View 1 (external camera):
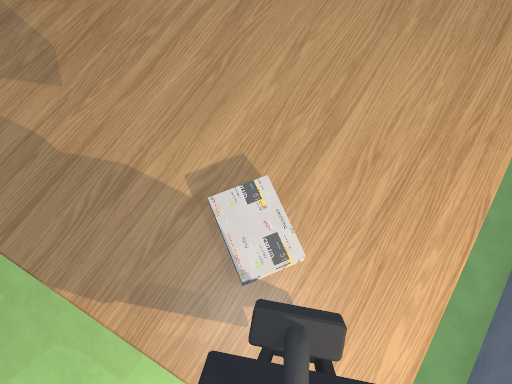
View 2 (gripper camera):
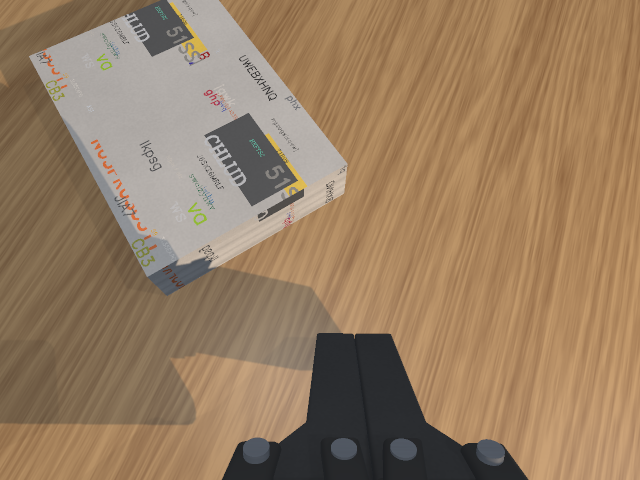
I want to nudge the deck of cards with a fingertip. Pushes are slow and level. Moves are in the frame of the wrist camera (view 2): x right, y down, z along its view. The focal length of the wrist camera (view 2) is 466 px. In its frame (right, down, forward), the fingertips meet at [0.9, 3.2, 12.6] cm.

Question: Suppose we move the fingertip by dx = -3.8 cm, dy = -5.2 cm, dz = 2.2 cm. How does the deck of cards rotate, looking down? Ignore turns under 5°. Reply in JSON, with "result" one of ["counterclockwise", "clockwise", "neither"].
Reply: {"result": "neither"}

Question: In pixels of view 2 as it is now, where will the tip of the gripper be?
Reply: [226, 176]

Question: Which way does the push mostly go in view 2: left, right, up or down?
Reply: up

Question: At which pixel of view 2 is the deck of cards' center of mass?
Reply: [187, 125]

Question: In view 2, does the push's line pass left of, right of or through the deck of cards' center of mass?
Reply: Through it

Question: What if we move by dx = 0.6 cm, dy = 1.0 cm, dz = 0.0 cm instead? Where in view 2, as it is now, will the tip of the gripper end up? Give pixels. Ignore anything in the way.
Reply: [374, 397]
